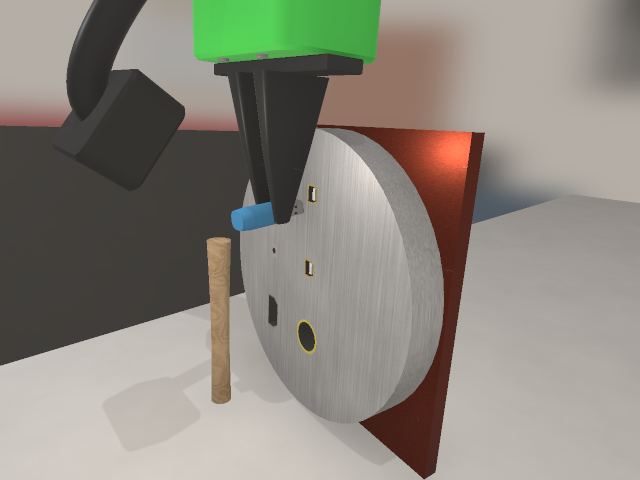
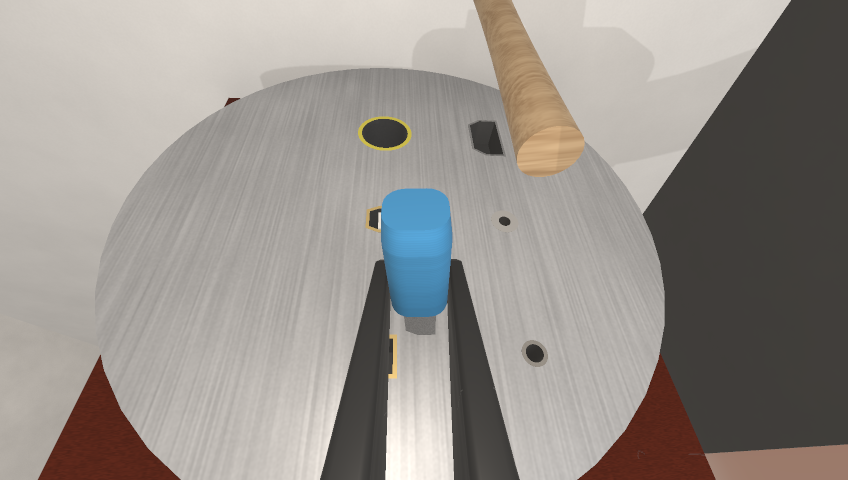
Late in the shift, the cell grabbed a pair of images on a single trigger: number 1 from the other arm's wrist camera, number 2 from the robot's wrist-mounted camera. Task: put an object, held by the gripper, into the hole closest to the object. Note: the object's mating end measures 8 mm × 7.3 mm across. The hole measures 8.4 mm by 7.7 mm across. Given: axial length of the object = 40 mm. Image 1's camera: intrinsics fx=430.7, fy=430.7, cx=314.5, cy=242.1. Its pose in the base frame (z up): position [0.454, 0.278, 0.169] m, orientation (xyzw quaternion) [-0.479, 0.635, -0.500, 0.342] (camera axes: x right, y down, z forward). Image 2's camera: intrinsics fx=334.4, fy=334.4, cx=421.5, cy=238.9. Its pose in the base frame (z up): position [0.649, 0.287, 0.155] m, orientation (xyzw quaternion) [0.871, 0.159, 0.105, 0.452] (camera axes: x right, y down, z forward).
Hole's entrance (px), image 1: [312, 194]
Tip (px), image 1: [299, 206]
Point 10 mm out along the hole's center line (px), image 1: [296, 195]
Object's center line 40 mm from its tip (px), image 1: [237, 221]
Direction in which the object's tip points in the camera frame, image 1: [0.76, -0.23, 0.61]
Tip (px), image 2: [420, 320]
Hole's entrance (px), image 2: [376, 355]
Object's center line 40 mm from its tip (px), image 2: [415, 208]
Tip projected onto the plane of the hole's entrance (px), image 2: [420, 321]
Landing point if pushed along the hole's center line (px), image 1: [300, 206]
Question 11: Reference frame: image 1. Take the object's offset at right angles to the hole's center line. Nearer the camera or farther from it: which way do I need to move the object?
Nearer the camera.
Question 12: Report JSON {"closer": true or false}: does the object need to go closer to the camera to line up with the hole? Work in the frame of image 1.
{"closer": true}
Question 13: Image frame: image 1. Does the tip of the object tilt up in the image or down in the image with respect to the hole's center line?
Up
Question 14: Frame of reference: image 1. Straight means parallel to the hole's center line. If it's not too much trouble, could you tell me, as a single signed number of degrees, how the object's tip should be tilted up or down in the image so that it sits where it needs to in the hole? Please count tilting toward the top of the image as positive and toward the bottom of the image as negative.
-6.3°
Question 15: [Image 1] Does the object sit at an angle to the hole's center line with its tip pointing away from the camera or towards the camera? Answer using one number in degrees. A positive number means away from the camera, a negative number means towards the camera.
4.1
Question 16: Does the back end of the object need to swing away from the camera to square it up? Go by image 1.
Yes
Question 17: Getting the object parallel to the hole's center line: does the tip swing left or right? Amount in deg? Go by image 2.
Left, 5.7°
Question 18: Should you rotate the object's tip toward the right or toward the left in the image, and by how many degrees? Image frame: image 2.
Toward the left, 5.7°
